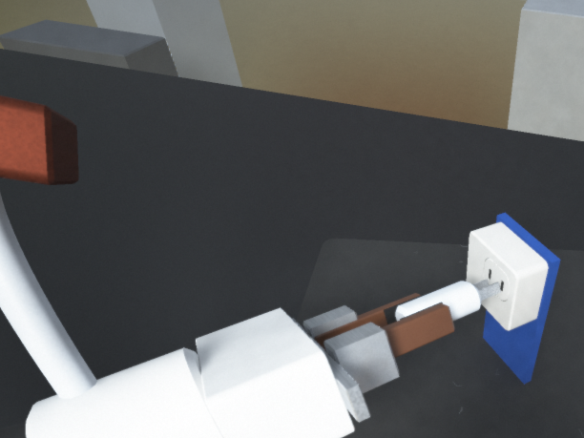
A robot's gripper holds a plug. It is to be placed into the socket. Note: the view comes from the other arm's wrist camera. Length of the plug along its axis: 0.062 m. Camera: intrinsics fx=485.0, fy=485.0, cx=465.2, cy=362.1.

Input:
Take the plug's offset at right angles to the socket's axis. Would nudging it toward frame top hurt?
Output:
No
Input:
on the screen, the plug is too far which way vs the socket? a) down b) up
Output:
a
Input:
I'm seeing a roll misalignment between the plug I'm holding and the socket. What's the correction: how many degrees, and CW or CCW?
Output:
28° CW
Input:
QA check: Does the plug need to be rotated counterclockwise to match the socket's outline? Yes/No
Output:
No
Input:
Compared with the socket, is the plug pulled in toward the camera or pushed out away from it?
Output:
Pushed out
